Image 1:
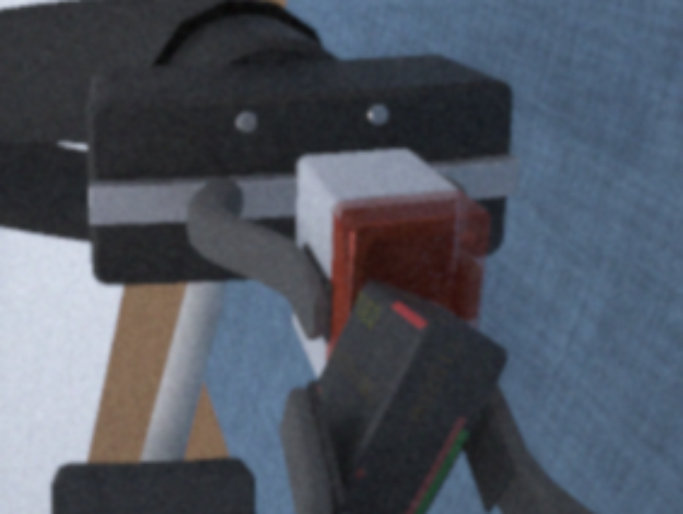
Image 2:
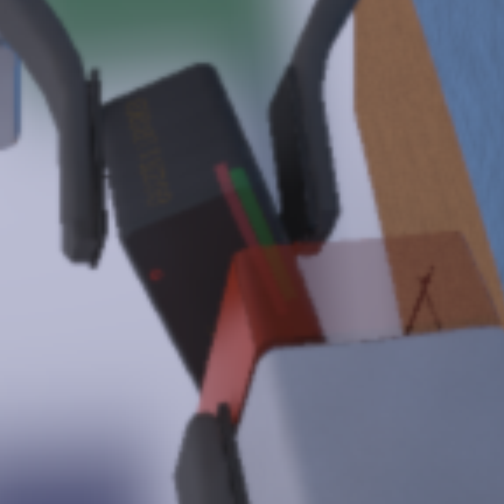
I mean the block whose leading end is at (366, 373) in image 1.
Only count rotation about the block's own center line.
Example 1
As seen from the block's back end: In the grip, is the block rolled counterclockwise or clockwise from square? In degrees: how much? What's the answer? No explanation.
26° clockwise
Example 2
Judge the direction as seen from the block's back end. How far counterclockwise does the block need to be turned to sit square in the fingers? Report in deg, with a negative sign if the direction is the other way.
26
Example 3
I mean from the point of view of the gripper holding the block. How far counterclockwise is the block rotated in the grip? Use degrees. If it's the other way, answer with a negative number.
-26
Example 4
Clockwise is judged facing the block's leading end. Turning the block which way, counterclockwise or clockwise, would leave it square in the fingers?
Clockwise
